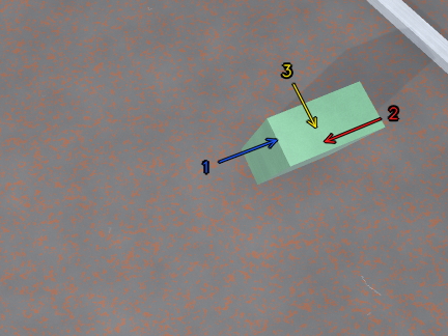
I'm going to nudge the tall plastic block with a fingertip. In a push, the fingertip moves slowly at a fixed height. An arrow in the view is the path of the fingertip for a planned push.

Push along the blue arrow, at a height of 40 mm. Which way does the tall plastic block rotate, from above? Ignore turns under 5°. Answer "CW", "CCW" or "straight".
CW
